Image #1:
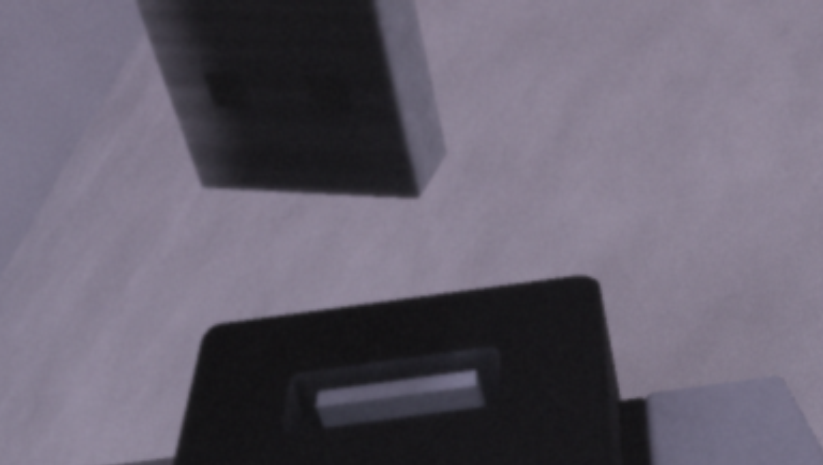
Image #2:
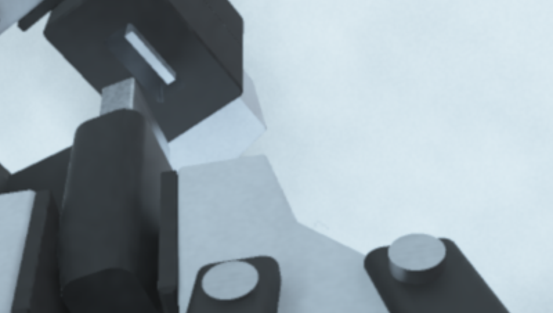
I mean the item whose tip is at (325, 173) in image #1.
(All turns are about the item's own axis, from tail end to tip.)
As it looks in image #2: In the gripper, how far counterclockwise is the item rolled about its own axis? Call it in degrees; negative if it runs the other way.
+12

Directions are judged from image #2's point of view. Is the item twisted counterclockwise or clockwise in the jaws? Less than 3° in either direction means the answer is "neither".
Counterclockwise

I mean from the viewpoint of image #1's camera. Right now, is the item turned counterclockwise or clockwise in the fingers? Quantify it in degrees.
12° counterclockwise

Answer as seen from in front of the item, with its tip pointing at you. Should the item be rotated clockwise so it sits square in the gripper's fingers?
No
